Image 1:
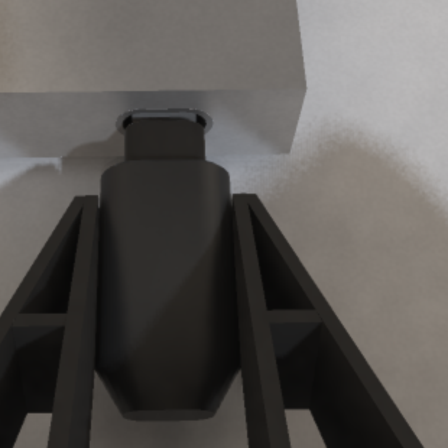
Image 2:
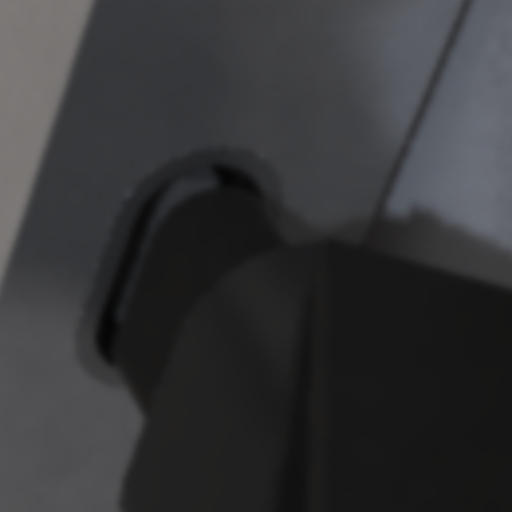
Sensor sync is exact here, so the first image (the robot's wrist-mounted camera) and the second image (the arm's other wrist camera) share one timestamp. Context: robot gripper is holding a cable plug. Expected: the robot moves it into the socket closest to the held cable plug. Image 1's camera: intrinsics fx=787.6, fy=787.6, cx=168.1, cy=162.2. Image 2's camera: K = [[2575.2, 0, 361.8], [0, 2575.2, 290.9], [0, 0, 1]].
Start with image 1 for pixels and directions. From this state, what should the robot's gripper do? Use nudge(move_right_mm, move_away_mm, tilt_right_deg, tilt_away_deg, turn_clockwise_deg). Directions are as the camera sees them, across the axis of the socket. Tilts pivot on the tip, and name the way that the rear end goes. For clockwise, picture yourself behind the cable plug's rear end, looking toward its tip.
nudge(0.0, 0.0, 0, 0, 0)
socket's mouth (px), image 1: (164, 124)
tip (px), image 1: (164, 130)
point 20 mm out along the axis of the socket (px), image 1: (165, 242)
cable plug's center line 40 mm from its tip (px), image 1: (168, 392)
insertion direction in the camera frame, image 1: [-0.01, -0.87, 0.49]
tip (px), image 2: (186, 283)
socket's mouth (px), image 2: (178, 271)
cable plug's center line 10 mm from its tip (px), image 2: (268, 420)
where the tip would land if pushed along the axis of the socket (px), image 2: (178, 270)
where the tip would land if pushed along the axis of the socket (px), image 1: (164, 124)
